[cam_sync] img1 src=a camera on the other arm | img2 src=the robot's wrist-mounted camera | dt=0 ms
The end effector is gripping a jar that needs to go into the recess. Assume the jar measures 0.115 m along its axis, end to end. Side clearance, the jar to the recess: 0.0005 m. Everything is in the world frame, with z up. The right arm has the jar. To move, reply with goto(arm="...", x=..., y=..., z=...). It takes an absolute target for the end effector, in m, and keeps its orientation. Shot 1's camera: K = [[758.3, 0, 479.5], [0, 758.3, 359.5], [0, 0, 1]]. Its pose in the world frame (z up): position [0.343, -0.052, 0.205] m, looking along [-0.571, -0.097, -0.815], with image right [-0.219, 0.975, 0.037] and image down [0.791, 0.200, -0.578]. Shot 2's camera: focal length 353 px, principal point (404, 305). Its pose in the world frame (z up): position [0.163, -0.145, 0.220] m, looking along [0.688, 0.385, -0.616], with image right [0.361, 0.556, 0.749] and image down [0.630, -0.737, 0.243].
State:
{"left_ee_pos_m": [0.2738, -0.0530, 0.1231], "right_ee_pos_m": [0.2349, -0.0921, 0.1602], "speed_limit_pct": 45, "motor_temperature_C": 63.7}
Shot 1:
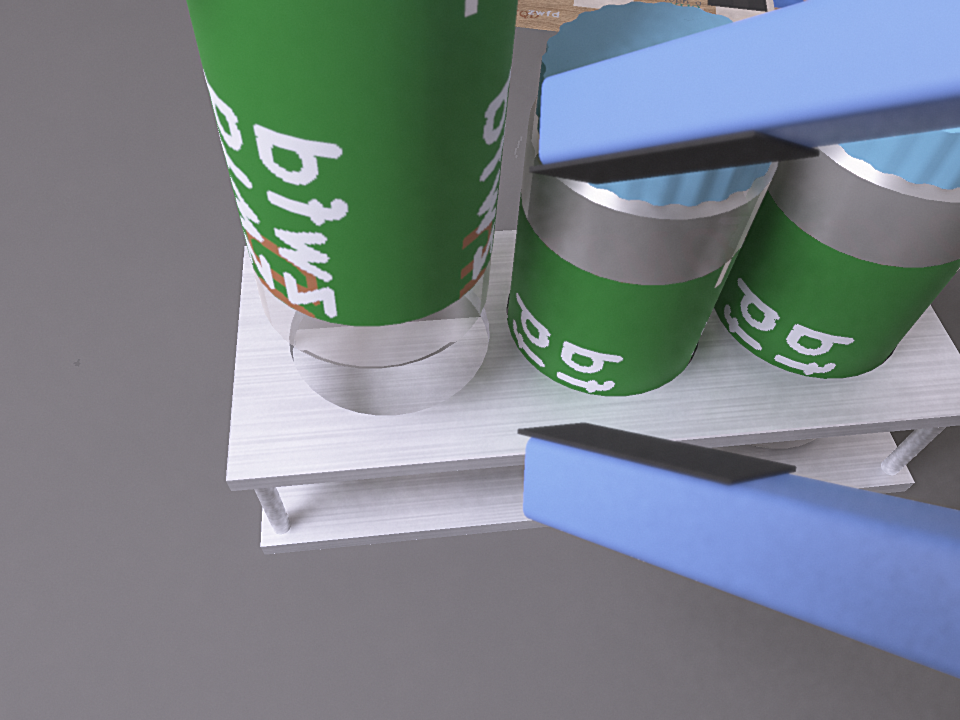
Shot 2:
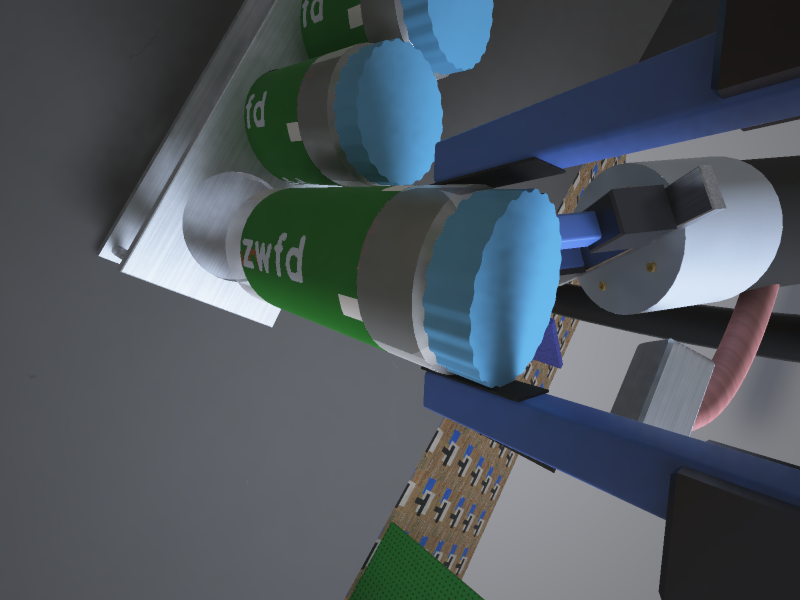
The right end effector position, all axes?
[0.2349, -0.0921, 0.1602]
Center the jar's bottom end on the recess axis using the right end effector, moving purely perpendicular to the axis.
goto(arm="right", x=0.2273, y=-0.0926, z=0.1602)
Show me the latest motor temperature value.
63.7 C
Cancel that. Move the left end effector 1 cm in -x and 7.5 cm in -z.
goto(arm="left", x=0.2638, y=-0.0530, z=0.0481)
